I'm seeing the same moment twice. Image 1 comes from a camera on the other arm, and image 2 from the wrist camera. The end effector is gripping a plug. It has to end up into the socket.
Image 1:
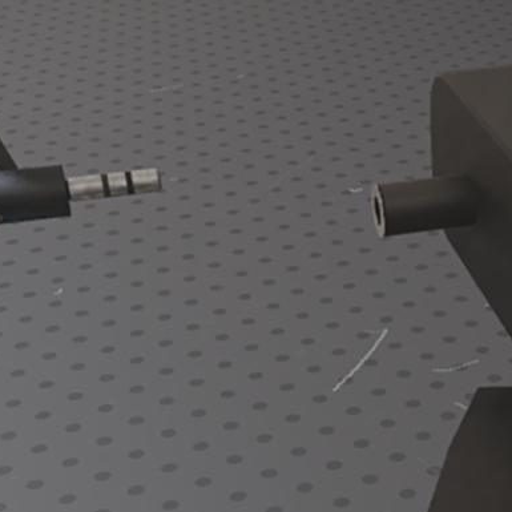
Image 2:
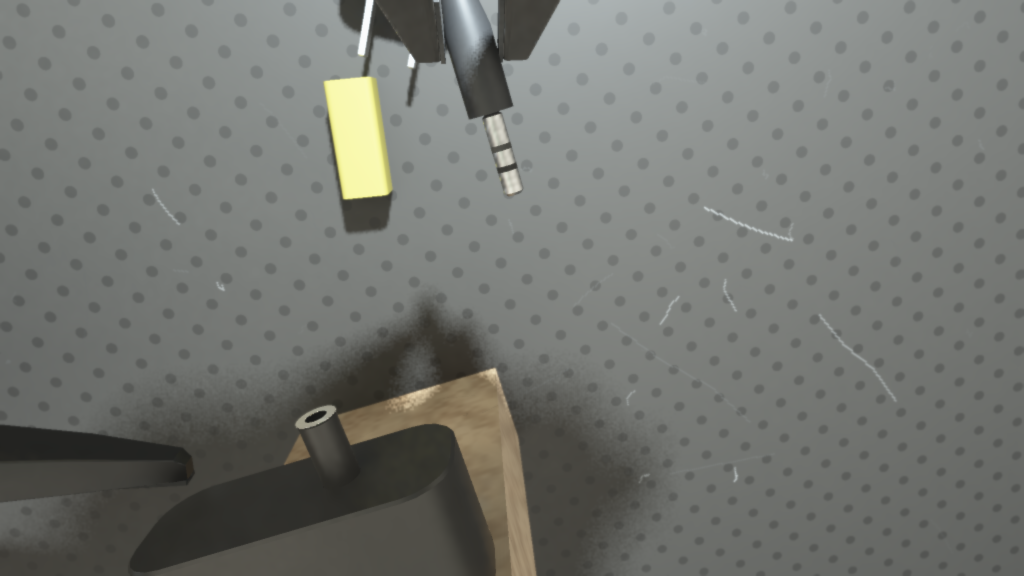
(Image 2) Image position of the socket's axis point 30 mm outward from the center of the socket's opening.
(244, 252)

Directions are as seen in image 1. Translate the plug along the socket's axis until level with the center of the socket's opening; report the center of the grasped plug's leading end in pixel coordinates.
(320, 161)

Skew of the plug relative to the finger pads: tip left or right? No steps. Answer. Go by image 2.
Right

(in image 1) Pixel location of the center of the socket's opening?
(378, 211)

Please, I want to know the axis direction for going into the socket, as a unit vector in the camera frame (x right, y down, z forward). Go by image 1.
[0.95, -0.17, 0.25]

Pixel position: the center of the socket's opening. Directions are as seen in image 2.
(315, 416)

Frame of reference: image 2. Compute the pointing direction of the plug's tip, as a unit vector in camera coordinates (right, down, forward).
[0.28, 0.92, 0.28]

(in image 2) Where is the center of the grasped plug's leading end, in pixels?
(514, 194)

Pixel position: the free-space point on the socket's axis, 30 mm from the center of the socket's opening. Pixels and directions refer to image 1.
(139, 241)

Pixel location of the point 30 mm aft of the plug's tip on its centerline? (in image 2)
(461, 12)

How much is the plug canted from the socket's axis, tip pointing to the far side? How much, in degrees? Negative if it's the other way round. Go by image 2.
0

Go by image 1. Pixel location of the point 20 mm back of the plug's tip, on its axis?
(25, 195)

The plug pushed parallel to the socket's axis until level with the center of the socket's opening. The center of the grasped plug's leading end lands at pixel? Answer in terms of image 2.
(553, 324)

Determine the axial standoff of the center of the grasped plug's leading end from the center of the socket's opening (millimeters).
25 mm

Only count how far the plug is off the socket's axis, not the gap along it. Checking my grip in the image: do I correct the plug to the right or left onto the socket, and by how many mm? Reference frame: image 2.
Left, 44 mm

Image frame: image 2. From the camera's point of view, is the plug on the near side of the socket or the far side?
The far side.

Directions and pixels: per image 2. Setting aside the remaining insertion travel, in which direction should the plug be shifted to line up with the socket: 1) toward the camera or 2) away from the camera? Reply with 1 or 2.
1

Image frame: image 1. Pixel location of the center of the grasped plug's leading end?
(160, 179)

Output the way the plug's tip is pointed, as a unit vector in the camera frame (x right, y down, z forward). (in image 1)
[0.95, -0.17, 0.25]

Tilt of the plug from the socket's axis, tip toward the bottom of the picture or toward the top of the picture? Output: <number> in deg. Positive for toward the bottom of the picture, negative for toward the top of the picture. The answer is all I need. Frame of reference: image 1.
0
